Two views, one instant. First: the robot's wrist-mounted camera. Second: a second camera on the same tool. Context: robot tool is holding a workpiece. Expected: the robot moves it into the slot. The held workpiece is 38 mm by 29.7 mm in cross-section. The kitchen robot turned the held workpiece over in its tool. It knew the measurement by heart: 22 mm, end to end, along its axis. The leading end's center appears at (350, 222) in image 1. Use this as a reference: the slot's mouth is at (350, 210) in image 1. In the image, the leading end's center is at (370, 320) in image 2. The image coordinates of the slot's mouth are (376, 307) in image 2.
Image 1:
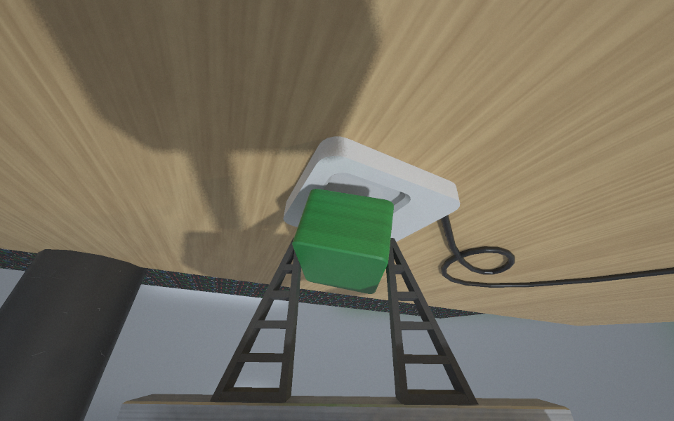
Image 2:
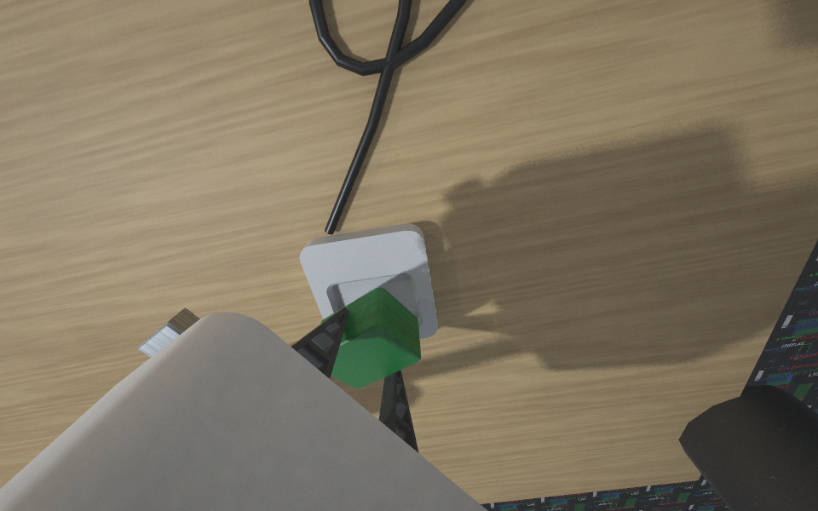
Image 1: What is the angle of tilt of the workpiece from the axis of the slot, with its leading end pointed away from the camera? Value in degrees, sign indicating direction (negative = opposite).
4.0
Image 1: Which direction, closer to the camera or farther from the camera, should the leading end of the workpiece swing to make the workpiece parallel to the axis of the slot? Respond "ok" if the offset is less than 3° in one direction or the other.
closer
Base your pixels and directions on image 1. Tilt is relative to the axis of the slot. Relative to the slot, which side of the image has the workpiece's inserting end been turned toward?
Right
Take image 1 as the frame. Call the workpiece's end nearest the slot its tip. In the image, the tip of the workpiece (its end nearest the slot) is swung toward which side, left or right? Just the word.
right
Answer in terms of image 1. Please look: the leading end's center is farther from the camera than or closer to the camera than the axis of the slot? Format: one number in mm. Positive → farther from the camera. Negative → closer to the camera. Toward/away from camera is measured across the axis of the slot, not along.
-3
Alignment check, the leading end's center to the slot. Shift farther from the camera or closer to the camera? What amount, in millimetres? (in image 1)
farther, 3 mm
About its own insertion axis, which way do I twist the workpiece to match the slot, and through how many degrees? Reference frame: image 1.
Clockwise, through 26.9 degrees.
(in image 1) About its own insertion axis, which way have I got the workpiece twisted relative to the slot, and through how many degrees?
Counterclockwise, through 26.9 degrees.
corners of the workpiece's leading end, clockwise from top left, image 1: (311, 187), (393, 200), (379, 248), (319, 237)
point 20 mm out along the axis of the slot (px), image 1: (349, 254)
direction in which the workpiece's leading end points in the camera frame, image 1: [0.20, -0.83, 0.53]
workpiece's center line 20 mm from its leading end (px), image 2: (366, 357)
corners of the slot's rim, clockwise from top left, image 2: (328, 287), (410, 275), (420, 326), (346, 336)
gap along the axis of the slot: 7 mm
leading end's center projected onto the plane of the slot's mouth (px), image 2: (371, 311)
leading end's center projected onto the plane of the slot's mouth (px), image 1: (350, 206)
